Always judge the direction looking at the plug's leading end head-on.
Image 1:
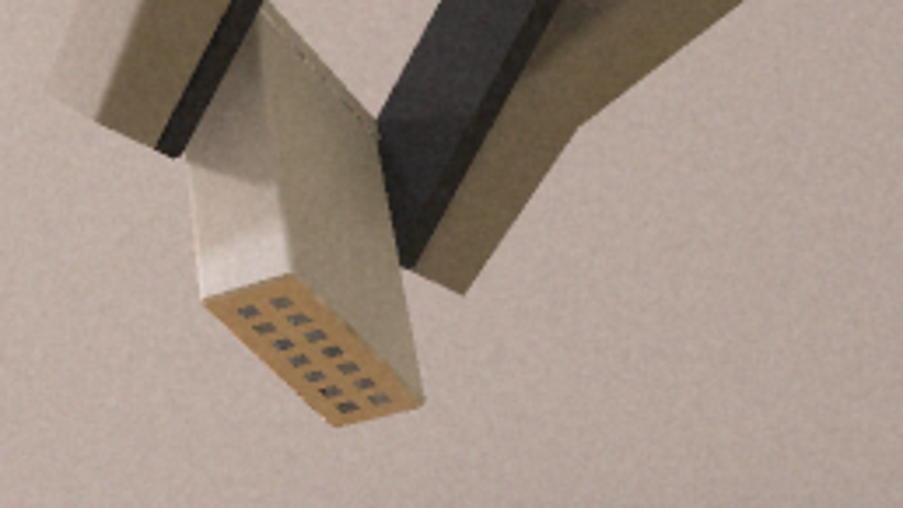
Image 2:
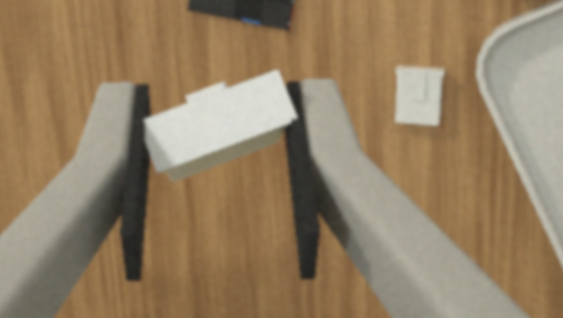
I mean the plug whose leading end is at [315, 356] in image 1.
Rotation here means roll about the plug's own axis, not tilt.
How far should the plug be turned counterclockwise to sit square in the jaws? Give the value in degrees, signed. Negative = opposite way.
20
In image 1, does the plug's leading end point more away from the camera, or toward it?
toward
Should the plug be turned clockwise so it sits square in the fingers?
no
